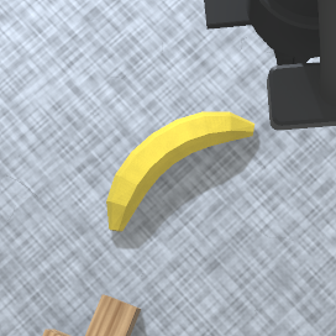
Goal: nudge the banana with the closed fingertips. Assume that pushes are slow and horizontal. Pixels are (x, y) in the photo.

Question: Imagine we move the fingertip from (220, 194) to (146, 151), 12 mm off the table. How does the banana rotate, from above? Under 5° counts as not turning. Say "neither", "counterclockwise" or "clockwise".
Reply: clockwise
